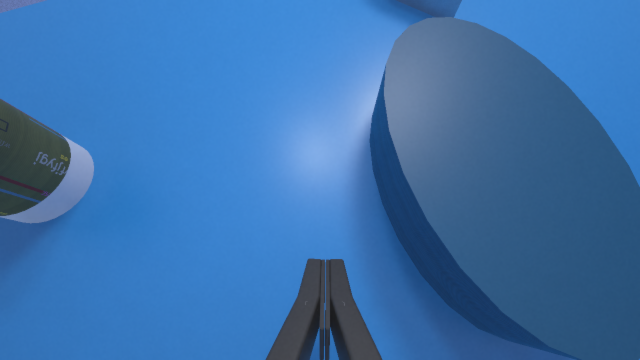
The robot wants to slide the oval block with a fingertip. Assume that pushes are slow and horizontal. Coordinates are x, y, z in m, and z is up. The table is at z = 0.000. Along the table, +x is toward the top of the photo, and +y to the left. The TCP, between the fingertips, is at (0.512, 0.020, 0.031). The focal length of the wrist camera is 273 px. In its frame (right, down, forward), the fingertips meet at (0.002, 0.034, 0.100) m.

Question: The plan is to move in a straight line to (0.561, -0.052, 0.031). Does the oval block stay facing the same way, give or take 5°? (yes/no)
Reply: yes

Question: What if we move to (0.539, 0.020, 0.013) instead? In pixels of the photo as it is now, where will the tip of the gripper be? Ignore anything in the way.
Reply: (324, 214)

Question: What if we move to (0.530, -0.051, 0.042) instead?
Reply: (530, 215)
